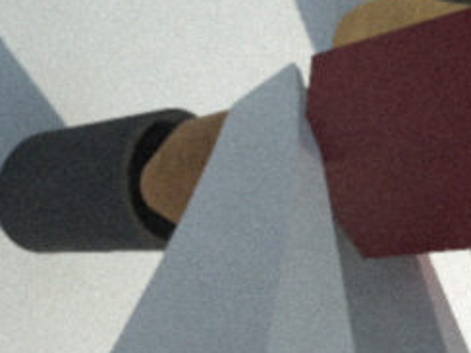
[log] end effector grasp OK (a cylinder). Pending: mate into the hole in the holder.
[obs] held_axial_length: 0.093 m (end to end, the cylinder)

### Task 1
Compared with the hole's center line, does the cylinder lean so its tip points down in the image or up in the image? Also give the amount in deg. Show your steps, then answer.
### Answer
Tip at (162, 183)
50 mm back along its center line: (327, 150)
If it were straight, that would be at (332, 166)
The difference has a component of 16.5 px up in the image
At about 5.51 px/mm, that's 16.5 / 5.51 = 3.0 mm
Its rear end leans asin(3.0 / 50) = 3° that way, so its tip points down in the image
So: 3° down
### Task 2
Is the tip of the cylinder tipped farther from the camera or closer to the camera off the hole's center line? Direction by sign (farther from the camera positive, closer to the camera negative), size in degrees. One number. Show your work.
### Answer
Tip at (162, 183)
50 mm back along its center line: (327, 150)
If it were straight, that would be at (332, 166)
The difference has a component of 2.7 px closer to the camera
At about 3.25 px/mm, that's 2.7 / 3.25 = 0.8 mm
Its rear end leans asin(0.8 / 50) = 1° that way, so its tip points farther from the camera
So: 1
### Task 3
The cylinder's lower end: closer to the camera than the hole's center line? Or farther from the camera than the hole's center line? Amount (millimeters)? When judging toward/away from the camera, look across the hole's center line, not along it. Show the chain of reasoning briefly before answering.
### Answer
Tip at (162, 183), hole at (176, 177)
Gap along the axis ≈ 7.4 mm
Pushed straight in, it lands at (141, 186)
Its miss has a component of 35.2 px closer to the camera
Scale that way ≈ 3.27 px/mm
Offset = 35.2 / 3.27 = 10.8 mm
So: 10.8 mm closer
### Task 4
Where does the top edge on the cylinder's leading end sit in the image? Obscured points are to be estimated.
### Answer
(159, 157)
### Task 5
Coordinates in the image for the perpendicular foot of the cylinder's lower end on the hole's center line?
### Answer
(196, 174)
